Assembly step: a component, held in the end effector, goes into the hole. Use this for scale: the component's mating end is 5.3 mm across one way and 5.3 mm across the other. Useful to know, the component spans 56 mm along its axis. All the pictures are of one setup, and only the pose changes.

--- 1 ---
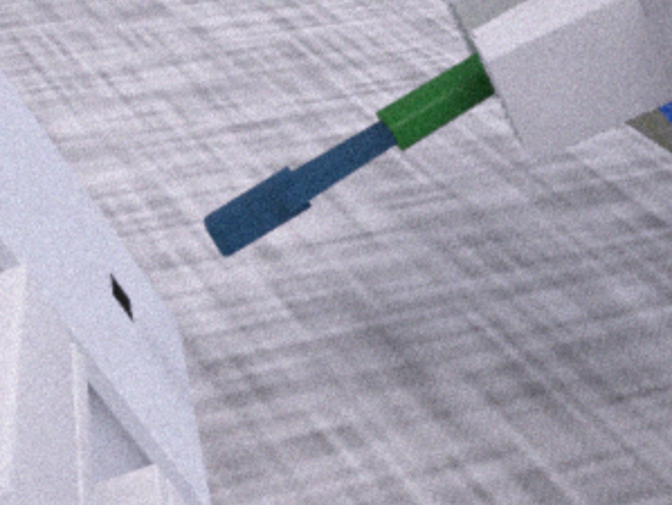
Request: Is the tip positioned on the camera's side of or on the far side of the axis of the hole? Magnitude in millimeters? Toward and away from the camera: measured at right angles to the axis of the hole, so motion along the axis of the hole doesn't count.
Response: 0.8 mm to the camera's side
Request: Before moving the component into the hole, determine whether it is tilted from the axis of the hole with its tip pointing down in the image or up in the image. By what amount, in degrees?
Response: 3° down
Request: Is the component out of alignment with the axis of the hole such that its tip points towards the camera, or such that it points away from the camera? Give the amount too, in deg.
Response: 5° towards
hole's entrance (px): (121, 297)
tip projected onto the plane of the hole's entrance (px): (116, 289)

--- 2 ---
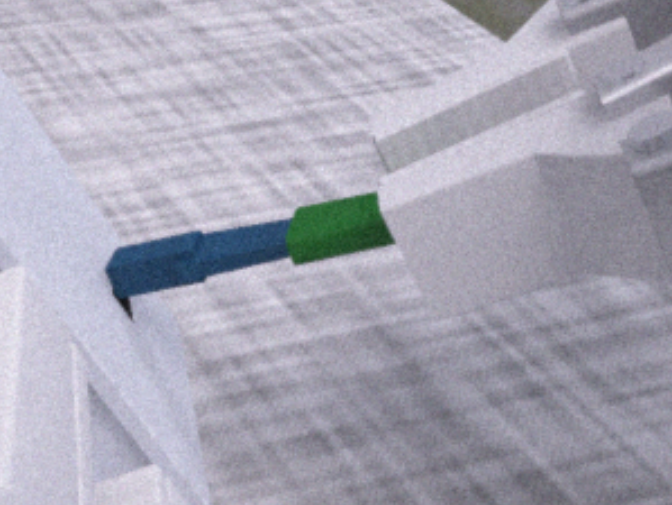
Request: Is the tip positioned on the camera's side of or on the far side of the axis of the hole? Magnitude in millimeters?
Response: 2.2 mm to the camera's side
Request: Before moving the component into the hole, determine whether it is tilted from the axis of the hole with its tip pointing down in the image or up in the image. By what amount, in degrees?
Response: 15° up
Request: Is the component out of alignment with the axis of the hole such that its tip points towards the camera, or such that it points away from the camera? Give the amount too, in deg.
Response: 14° away
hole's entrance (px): (121, 297)
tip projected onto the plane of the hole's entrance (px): (107, 277)

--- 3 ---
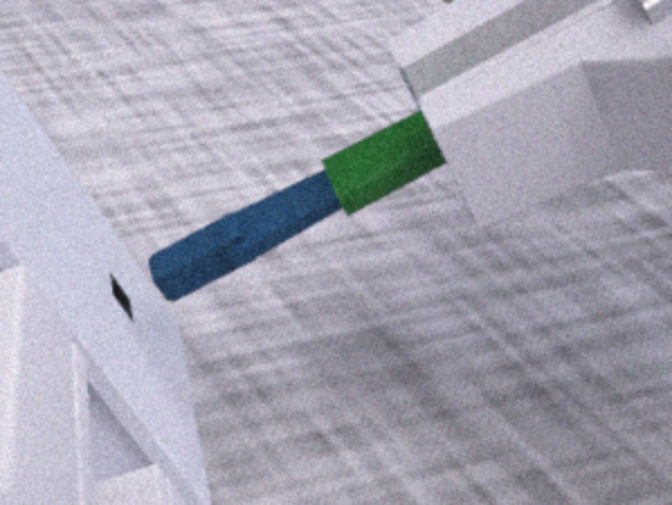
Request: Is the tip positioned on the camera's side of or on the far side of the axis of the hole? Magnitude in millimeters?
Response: 2.2 mm to the camera's side
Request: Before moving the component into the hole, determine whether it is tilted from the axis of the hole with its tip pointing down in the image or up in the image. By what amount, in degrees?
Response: 0°
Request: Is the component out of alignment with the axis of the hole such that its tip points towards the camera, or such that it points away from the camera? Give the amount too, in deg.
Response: 0°
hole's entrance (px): (121, 297)
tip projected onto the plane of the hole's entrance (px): (119, 301)

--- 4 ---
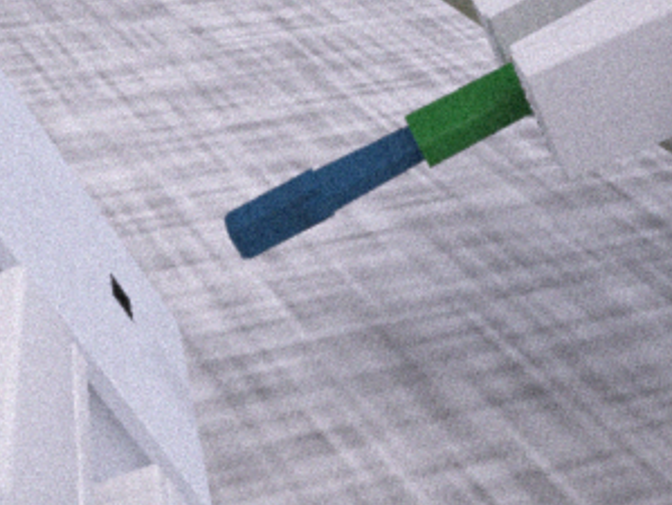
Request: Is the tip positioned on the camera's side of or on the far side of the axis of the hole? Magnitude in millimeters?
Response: 0.0 mm
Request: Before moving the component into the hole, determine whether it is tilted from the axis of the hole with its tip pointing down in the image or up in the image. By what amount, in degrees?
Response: 0°
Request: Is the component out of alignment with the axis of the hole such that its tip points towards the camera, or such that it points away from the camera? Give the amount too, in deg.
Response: 0°
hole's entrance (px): (121, 297)
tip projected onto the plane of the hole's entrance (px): (121, 297)

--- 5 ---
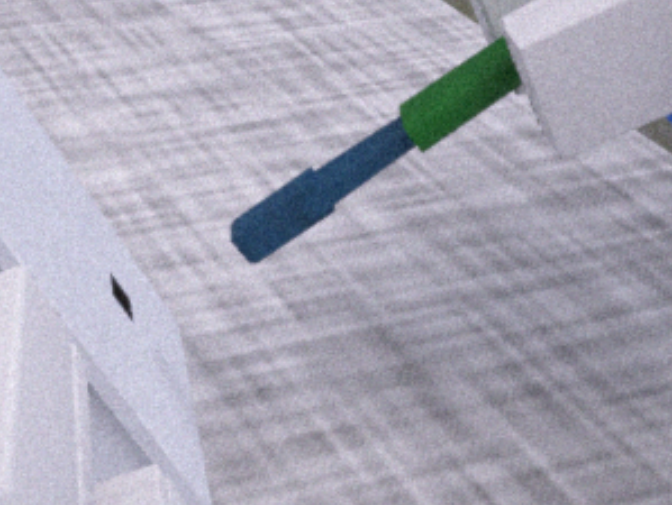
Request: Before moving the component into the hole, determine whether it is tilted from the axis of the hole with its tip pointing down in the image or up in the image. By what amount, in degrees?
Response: 7° down
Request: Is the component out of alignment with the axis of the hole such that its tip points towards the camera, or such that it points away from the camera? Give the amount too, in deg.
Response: 9° away
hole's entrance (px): (121, 297)
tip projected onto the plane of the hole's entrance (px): (125, 305)

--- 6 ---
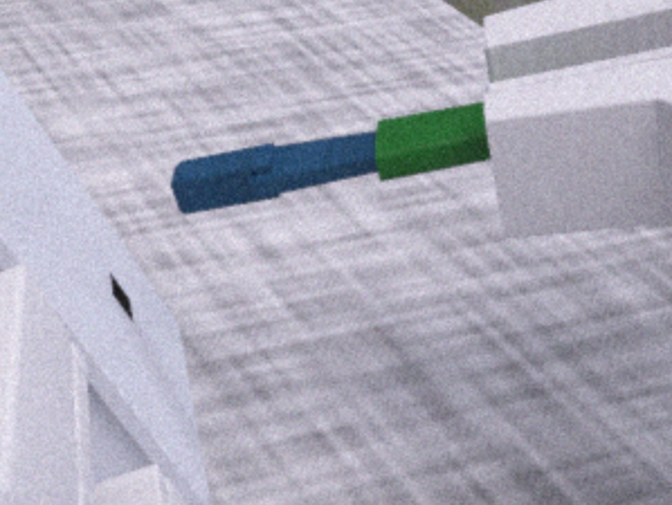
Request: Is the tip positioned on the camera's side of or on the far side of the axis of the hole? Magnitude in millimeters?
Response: 4.7 mm to the camera's side
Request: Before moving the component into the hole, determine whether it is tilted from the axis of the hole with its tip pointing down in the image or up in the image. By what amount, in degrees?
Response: 18° up
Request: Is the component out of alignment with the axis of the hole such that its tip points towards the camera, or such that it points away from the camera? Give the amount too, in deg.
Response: 8° away
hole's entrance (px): (121, 297)
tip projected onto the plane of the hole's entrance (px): (83, 240)

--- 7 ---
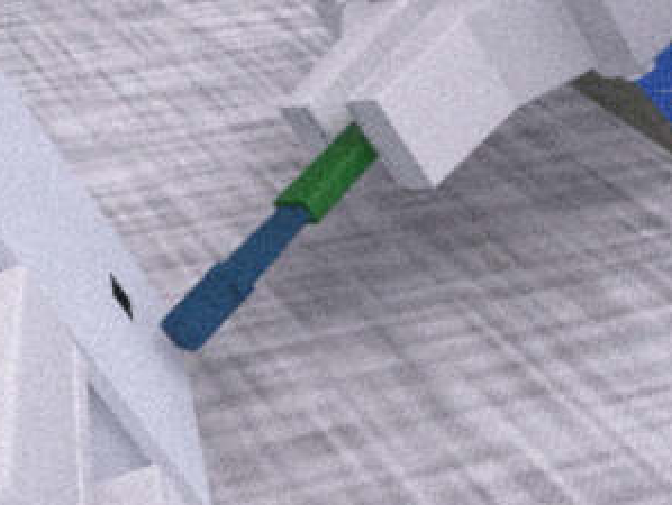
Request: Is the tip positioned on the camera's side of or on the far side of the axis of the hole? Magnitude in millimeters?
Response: 5.6 mm to the far side
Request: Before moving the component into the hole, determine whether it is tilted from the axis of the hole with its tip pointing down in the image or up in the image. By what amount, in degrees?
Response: 19° down
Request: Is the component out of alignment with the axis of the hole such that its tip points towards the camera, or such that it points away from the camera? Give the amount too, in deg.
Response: 29° towards
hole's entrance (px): (121, 297)
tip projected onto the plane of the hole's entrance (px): (157, 348)

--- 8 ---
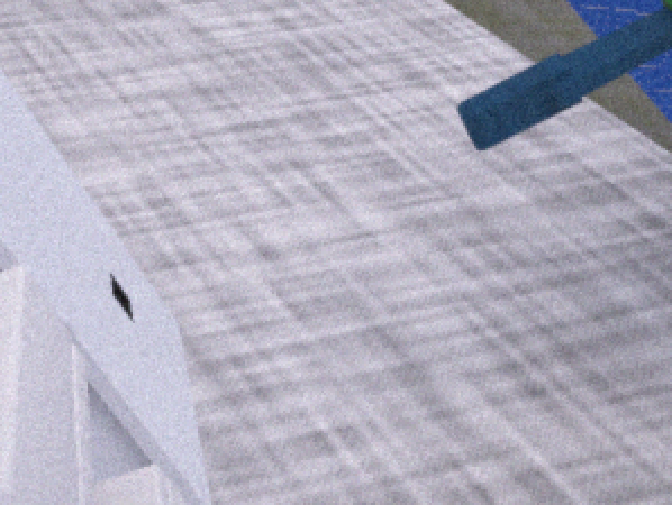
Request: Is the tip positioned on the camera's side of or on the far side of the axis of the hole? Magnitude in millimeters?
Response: 1.3 mm to the far side
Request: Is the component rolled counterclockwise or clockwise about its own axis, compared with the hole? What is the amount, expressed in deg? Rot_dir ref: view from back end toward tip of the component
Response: 5° clockwise
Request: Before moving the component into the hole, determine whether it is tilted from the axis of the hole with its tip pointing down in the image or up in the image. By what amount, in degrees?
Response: 1° up
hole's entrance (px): (121, 297)
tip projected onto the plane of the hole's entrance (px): (128, 306)
